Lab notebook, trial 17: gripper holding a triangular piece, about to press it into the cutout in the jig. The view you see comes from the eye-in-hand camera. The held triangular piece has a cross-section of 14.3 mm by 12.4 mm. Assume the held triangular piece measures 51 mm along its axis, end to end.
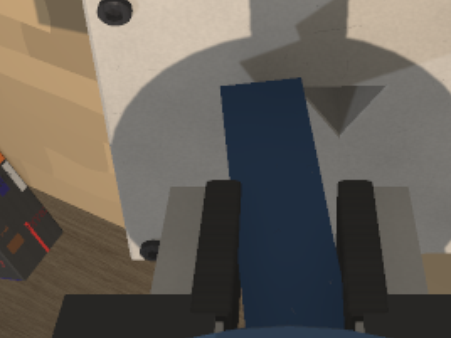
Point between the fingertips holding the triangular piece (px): (289, 217)
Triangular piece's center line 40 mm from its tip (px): (294, 315)
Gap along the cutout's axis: 3.0 mm
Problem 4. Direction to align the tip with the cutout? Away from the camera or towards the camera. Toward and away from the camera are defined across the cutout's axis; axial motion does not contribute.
Away
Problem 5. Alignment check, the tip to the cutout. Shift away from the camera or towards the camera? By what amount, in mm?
Away, 6.5 mm
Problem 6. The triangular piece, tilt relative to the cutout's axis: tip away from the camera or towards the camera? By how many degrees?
0 degrees
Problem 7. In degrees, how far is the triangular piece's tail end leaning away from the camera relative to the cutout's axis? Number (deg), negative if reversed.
0
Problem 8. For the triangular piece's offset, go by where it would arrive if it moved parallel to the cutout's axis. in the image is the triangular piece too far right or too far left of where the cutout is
too far left
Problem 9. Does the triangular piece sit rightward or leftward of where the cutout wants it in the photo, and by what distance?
Leftward, 14.5 mm
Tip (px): (261, 97)
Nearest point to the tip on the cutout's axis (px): (342, 117)
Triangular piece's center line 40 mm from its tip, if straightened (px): (261, 317)
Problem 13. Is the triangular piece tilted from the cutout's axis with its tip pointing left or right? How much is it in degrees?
Left, 7 degrees
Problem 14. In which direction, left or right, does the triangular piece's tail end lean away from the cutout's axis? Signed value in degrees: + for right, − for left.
+7
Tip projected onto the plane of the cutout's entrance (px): (261, 84)
